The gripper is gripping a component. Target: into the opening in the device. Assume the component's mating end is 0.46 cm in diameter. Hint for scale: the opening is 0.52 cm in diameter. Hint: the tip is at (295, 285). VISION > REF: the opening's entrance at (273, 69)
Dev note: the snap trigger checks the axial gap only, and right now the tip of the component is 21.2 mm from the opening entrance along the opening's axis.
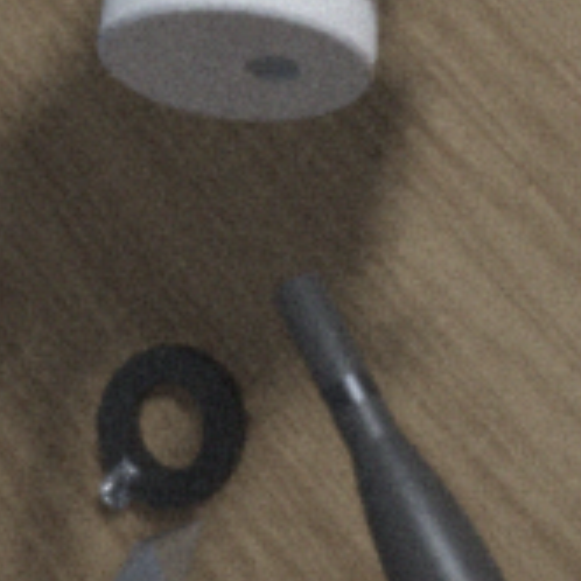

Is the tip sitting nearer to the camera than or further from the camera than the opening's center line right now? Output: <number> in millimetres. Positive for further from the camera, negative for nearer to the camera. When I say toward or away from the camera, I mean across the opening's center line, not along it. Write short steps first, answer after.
Tip at (295, 285), opening at (273, 69)
Gap along the axis ≈ 21.2 mm
Pushed straight in, it lands at (310, 65)
Its miss has a component of 7.2 px nearer to the camera
Scale that way ≈ 4.48 px/mm
Offset = 7.2 / 4.48 = 1.6 mm
Answer: -1.6
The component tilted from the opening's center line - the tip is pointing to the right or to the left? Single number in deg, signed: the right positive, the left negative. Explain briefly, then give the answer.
Tip at (295, 285)
20 mm back along its center line: (401, 494)
If it were straight, that would be at (279, 527)
The difference has a component of 119.0 px to the right
At about 12.41 px/mm, that's 119.0 / 12.41 = 9.6 mm
Its tail end leans asin(9.6 / 20) = 29° that way, so its tip points to the left
Answer: -29
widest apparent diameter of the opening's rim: 56 px
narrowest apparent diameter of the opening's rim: 23 px
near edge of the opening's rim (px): (274, 57)
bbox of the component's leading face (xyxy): [271, 271, 319, 299]
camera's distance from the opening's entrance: 11.0 cm
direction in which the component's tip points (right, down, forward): [-0.49, -0.82, 0.30]
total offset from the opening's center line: 3.7 mm
